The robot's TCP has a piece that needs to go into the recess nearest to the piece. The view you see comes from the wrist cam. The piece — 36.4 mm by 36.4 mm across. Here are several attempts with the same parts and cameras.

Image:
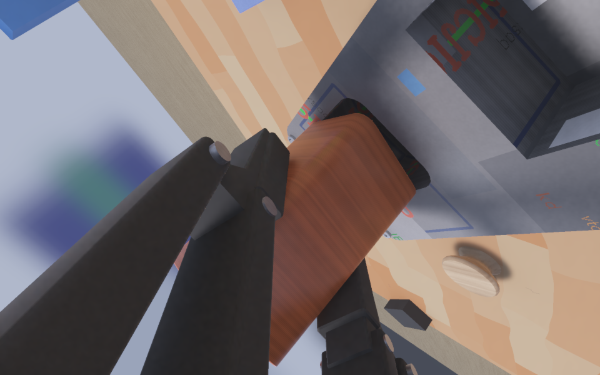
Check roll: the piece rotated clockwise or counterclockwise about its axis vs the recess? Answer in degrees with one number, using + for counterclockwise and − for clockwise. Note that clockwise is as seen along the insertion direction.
-18
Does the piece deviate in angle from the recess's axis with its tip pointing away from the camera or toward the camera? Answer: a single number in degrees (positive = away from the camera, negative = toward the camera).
0
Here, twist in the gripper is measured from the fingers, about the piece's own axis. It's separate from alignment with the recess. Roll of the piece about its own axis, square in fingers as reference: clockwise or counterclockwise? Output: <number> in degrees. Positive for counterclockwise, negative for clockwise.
2
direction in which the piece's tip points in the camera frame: [0.66, -0.67, 0.33]
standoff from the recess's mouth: 0.6 mm

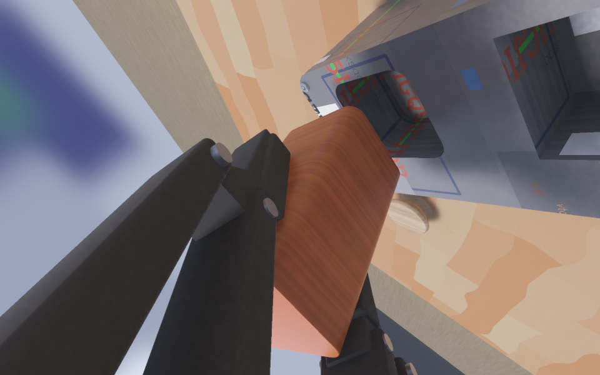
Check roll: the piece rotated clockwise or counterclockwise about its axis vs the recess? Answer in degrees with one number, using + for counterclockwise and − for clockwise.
1
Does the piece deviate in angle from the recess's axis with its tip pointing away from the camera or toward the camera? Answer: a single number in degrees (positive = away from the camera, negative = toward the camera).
21
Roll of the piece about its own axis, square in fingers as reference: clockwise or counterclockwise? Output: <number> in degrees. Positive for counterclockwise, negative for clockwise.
0
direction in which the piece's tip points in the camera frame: [0.41, -0.65, 0.64]
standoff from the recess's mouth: 21.0 mm
